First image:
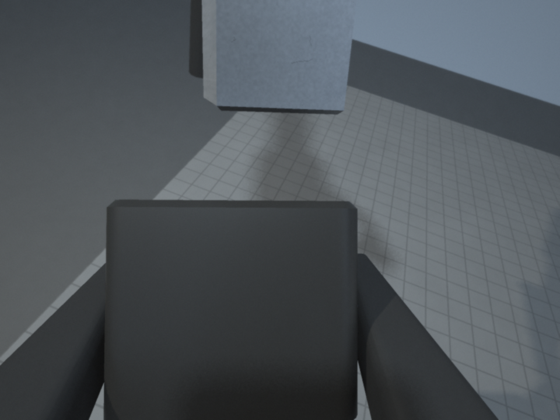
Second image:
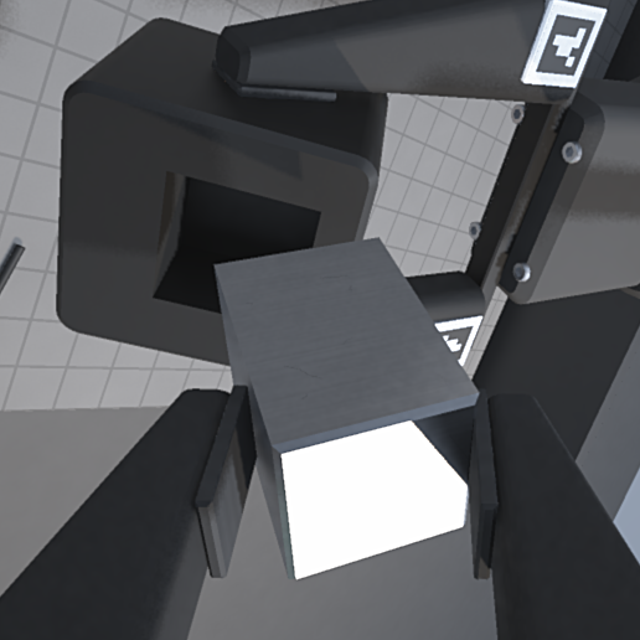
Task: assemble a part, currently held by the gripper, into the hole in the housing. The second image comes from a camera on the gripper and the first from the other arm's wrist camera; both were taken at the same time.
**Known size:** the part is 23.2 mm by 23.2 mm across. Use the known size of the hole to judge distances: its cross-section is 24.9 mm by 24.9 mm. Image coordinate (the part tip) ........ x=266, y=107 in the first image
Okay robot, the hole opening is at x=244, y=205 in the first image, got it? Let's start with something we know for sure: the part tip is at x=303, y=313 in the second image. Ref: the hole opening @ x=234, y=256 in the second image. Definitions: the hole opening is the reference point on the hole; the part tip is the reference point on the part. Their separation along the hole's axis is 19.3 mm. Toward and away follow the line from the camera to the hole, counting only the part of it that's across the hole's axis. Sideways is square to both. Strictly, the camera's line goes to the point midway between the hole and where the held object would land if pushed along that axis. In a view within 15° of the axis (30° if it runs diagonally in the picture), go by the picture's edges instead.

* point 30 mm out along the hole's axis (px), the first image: x=245, y=80
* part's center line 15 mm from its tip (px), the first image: x=270, y=25
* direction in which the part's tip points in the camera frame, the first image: [-0.06, 0.94, 0.35]
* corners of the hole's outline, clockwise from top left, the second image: x=166, y=170, x=321, y=211, x=292, y=330, x=152, y=297
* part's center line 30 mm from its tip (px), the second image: x=365, y=456
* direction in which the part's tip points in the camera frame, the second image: [-0.39, -0.58, 0.72]
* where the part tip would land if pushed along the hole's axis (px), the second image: x=318, y=250
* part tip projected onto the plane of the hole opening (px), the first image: x=266, y=202
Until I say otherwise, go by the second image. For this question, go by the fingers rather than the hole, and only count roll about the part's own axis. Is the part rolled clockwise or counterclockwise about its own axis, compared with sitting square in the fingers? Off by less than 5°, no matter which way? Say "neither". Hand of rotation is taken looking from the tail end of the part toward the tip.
neither
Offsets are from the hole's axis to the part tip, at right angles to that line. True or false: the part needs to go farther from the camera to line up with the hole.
True
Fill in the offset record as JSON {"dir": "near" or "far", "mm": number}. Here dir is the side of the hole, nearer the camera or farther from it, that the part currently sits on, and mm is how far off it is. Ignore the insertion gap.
{"dir": "near", "mm": 6.4}
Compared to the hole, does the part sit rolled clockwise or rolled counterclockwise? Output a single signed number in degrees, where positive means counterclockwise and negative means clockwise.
+15
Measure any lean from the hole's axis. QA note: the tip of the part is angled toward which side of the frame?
Left
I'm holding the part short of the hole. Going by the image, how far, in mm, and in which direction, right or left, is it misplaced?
12.9 mm, right
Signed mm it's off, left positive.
-12.9 mm
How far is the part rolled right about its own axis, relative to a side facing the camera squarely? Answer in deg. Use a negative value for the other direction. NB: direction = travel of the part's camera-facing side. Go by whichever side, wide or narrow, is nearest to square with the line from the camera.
+15
